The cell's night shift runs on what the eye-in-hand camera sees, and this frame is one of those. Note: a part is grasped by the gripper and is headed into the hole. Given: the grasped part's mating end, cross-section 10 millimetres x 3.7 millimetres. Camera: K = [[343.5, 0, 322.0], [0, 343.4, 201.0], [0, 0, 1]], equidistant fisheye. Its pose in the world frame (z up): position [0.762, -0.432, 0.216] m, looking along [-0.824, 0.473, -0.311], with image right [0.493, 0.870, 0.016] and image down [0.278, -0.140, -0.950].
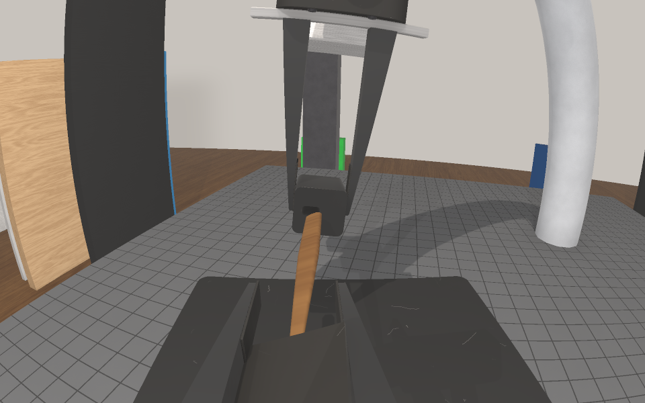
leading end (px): (314, 214)
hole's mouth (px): (310, 211)
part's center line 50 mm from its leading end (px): (309, 247)
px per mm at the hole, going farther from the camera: 1.5
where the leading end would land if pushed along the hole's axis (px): (314, 209)

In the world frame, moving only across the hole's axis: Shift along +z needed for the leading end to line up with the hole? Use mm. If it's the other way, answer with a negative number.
-0.9

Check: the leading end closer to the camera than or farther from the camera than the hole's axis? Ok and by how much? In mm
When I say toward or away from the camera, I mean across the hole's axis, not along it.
closer, 0.9 mm

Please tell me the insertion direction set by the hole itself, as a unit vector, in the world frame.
[-0.88, 0.47, -0.04]

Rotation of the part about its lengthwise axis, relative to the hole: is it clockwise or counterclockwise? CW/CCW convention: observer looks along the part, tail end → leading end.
counterclockwise

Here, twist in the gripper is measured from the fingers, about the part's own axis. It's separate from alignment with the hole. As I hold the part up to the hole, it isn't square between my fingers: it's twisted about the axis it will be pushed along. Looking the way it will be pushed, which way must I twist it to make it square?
Clockwise

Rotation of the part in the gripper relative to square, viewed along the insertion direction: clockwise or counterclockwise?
Counterclockwise

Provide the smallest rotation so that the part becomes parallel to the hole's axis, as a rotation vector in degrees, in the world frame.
[0, 0, 3]

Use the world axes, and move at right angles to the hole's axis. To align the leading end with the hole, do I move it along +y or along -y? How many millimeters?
-y, 1.8 mm

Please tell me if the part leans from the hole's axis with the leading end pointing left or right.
right

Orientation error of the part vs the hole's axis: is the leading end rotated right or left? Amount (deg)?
right, 3°
